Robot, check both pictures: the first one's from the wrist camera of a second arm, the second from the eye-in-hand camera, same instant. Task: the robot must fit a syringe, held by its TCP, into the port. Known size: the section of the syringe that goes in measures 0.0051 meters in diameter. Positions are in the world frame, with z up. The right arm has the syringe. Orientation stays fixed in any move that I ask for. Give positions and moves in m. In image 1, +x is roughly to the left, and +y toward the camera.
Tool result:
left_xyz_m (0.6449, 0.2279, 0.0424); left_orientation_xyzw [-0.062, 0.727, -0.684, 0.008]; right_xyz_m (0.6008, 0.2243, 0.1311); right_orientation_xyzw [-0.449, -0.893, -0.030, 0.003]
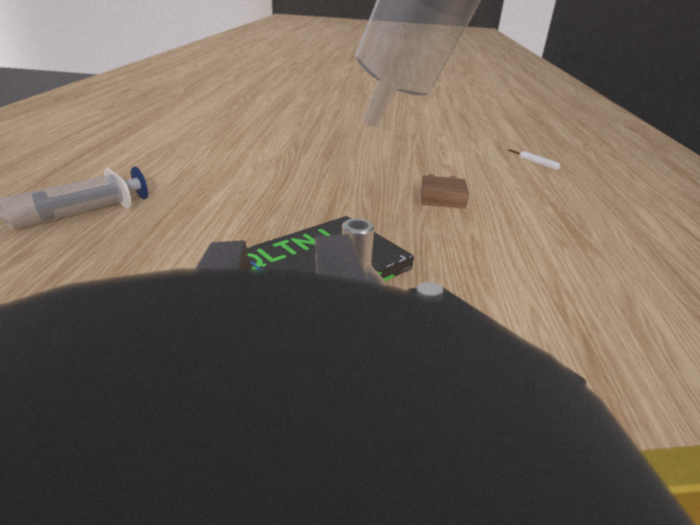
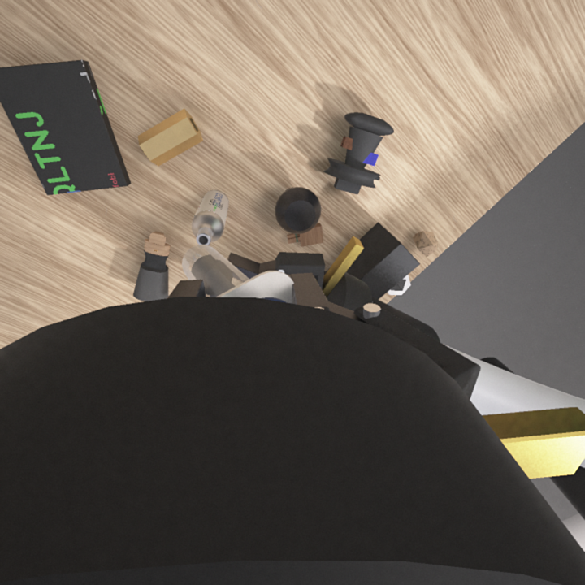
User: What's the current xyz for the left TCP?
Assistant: (0.6449, 0.2279, 0.0424)
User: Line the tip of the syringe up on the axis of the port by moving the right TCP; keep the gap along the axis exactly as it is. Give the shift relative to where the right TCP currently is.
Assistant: (0.0014, 0.0009, 0.0000)
